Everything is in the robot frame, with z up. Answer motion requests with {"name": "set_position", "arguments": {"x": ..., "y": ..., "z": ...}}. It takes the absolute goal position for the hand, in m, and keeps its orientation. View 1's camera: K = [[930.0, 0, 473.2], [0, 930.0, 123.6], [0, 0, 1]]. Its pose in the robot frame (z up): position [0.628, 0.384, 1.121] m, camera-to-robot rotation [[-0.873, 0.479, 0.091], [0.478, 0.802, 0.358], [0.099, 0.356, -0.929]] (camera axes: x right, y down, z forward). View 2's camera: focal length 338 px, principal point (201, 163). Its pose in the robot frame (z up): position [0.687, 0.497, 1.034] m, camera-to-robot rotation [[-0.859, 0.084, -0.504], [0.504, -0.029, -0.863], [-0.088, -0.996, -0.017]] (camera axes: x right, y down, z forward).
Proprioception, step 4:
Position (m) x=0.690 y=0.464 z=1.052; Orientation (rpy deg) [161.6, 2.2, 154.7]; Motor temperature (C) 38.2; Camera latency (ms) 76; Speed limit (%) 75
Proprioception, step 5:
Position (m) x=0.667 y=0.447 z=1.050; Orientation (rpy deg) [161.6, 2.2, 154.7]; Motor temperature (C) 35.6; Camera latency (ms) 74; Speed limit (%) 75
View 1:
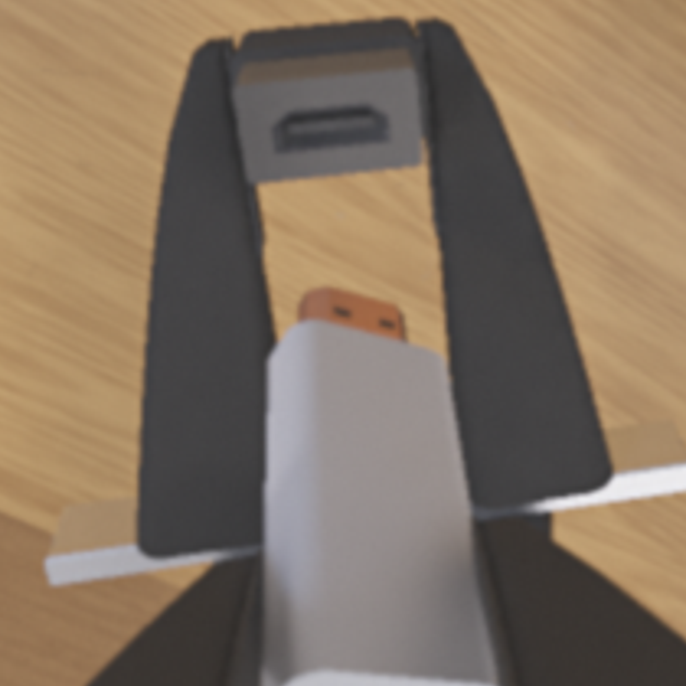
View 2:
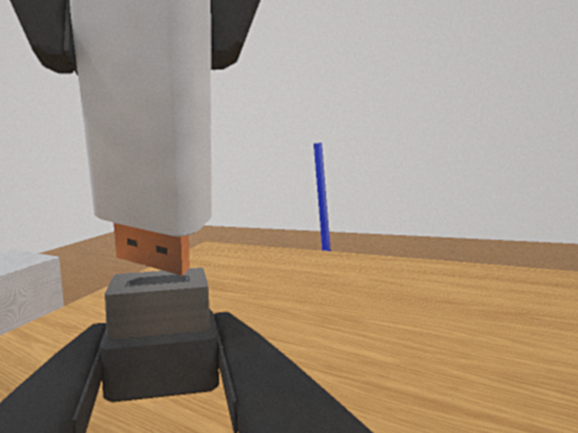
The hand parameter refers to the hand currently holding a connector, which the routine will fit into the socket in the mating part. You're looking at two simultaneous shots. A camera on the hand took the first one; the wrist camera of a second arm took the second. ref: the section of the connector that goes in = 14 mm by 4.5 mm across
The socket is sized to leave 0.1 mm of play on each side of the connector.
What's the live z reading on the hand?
1.050
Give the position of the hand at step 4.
x=0.690 y=0.464 z=1.052
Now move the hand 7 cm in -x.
{"name": "set_position", "arguments": {"x": 0.597, "y": 0.447, "z": 1.050}}
